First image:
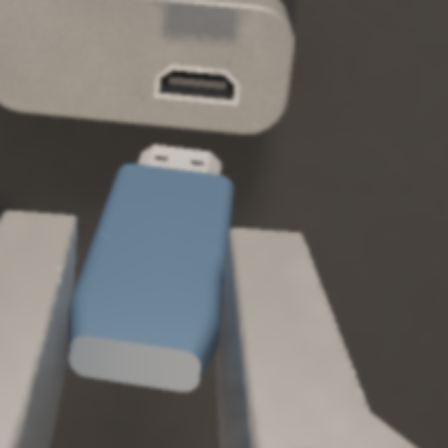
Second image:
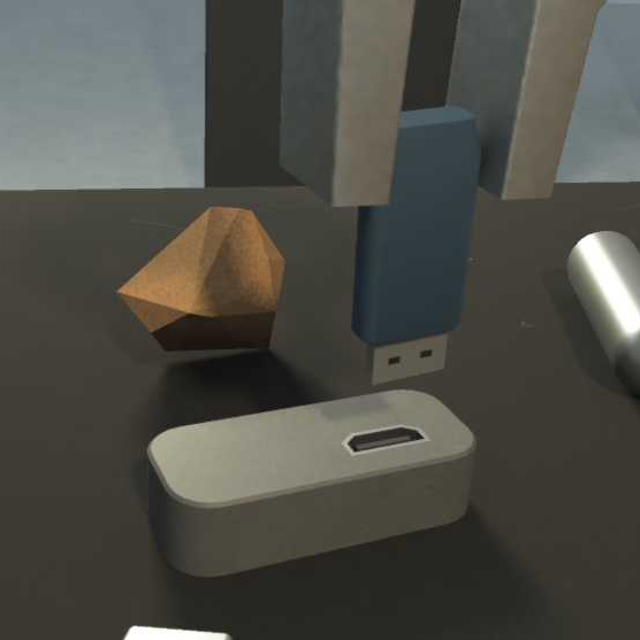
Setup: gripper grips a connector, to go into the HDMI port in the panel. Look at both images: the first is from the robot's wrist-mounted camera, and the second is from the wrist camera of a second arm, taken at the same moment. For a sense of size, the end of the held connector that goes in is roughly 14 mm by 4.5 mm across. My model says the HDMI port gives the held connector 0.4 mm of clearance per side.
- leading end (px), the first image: [181, 159]
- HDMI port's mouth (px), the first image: [197, 84]
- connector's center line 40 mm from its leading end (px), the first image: [143, 323]
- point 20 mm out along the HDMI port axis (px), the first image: [193, 126]
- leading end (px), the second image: [402, 371]
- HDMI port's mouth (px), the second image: [383, 438]
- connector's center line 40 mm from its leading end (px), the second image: [421, 157]
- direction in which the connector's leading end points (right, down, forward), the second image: [-0.04, 0.85, 0.52]
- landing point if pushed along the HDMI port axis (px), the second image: [393, 459]
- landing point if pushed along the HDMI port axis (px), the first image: [186, 117]
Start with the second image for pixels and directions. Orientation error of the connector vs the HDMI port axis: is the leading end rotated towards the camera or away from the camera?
away
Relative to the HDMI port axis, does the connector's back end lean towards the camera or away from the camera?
towards
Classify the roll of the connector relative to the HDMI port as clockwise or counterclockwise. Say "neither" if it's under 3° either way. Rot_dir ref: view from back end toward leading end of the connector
neither
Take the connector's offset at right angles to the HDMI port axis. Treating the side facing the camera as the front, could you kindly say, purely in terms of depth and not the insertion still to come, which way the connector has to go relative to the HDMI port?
Toward the back
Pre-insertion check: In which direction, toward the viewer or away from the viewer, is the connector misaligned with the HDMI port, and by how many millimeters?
Toward the viewer, 6.9 mm
